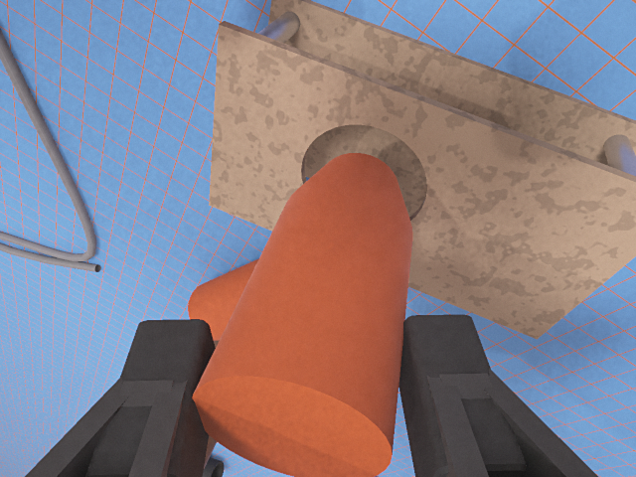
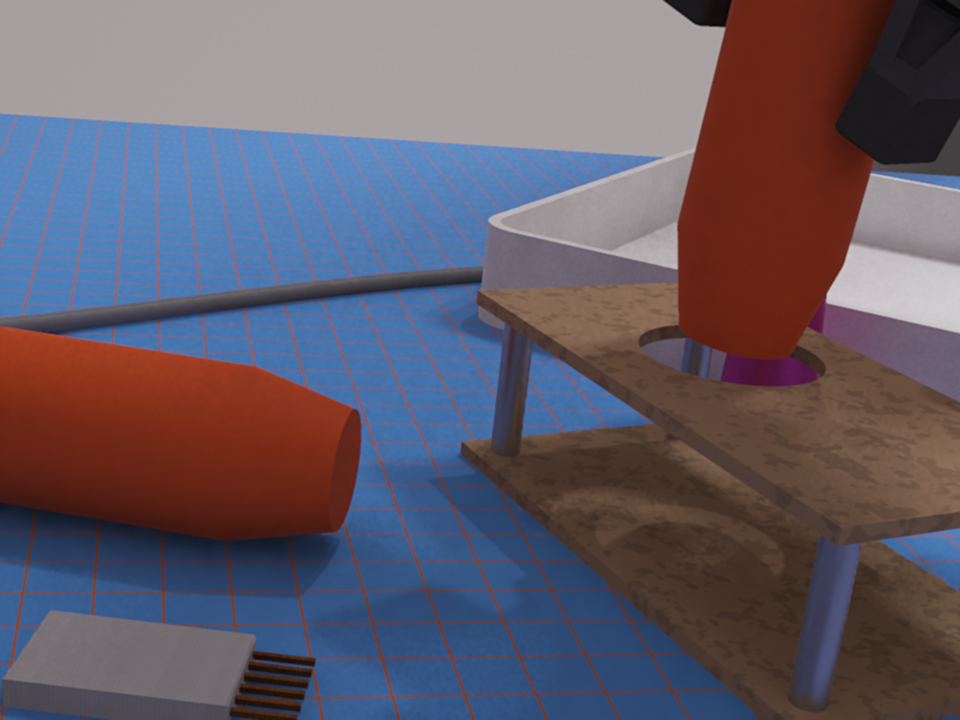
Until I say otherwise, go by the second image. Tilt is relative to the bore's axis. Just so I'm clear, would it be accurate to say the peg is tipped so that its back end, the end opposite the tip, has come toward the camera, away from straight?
Yes
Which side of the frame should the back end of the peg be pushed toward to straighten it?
Left
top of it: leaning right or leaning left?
right
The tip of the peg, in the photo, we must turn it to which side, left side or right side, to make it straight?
right
